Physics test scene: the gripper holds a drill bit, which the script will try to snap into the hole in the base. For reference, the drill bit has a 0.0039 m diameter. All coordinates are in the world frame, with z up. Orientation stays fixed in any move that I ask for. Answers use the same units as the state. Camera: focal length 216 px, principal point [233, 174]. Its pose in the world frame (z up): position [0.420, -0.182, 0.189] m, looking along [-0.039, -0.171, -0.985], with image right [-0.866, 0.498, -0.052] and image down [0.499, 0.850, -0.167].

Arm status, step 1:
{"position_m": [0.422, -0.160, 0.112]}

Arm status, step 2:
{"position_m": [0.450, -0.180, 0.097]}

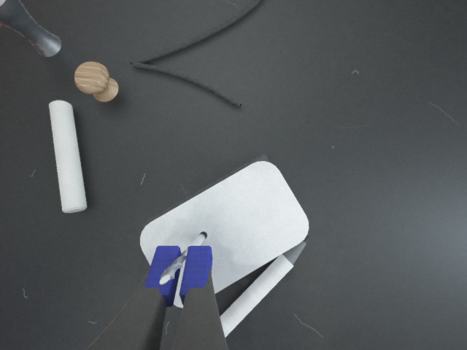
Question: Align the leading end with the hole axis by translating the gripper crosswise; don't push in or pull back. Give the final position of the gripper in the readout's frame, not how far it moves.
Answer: [0.449, -0.180, 0.097]
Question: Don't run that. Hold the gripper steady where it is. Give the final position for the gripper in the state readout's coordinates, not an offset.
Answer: [0.450, -0.180, 0.097]
